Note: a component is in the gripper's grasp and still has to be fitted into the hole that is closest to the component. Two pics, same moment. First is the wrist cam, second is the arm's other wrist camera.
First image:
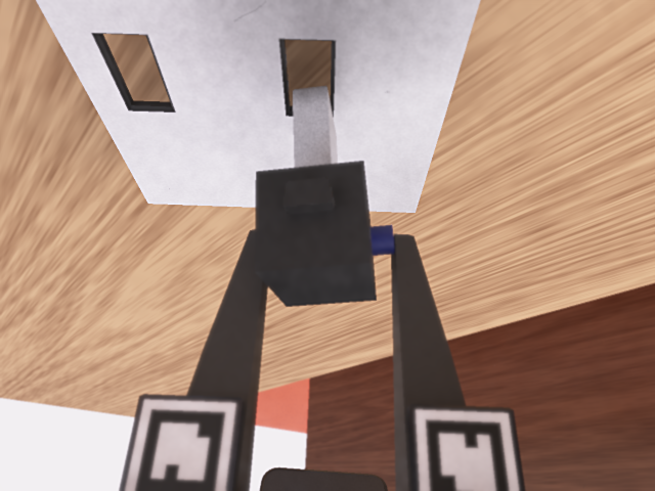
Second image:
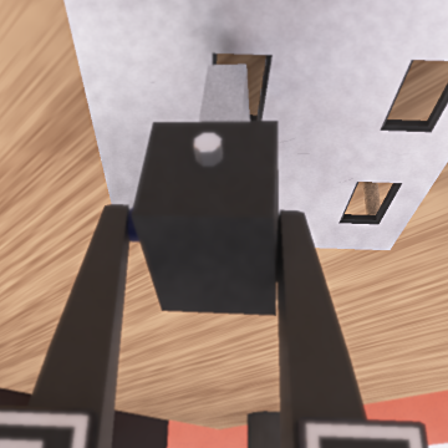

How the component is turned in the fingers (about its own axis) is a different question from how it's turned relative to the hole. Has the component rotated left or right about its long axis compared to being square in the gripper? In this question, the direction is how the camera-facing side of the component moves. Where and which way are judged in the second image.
left
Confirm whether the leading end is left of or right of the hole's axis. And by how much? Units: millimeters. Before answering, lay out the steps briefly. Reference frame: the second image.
Leading end at (230, 99), hole at (238, 92)
Gap along the axis ≈ 5.5 mm
Pushed straight in, it lands at (230, 79)
Its miss has a component of 7.7 px left
Scale that way ≈ 4.59 px/mm
Offset = 7.7 / 4.59 = 1.7 mm
Answer: left, 1.7 mm
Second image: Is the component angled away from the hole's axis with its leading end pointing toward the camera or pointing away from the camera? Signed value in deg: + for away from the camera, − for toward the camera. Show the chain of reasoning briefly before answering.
If it were straight, the component would be seen about 49° from end-on
It's seen about 40° from end-on
Its rear end leans 49 - 40 = 9° toward the camera, so its leading end points away from the camera
Answer: 9
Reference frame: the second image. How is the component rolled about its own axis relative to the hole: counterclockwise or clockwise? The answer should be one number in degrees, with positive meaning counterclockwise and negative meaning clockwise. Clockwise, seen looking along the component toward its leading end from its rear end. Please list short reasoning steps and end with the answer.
Across its leading end, its midline runs from (213, 99) to (248, 99)
Matched to the hole, that would run from (213, 97) to (248, 101)
So it's rolled about 8° counterclockwise
Answer: 8
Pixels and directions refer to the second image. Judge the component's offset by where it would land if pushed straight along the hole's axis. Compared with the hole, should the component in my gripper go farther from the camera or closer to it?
It should go farther from the camera.
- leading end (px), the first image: (315, 111)
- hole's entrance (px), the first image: (308, 81)
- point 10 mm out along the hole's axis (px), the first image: (306, 112)
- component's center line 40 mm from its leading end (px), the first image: (322, 272)
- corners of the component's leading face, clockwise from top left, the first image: (293, 89), (326, 85), (335, 130), (306, 133)
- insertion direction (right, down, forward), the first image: [0.03, -0.87, 0.49]
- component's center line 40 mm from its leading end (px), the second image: (212, 254)
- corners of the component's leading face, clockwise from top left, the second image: (209, 65), (245, 64), (250, 130), (217, 130)
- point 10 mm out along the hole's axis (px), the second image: (238, 128)
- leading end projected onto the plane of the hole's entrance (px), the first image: (316, 94)
